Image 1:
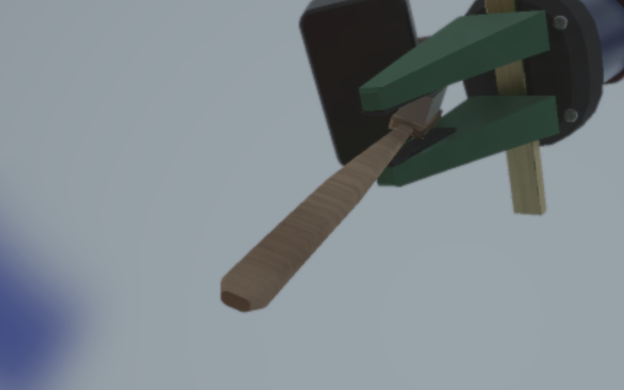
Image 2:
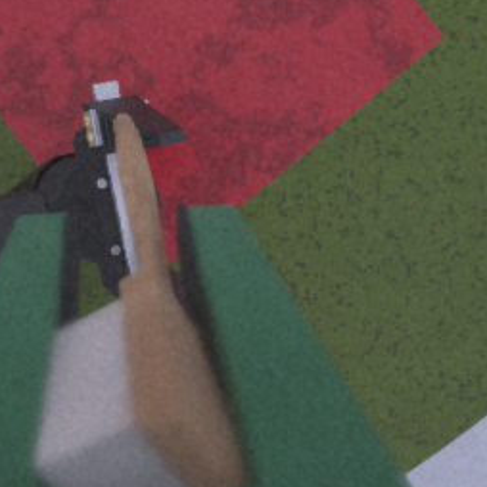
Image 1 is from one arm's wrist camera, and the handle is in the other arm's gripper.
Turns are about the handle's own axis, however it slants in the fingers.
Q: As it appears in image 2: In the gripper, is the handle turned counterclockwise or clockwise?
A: Counterclockwise
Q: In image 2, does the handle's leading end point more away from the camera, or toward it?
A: Away
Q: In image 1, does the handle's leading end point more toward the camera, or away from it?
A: Toward
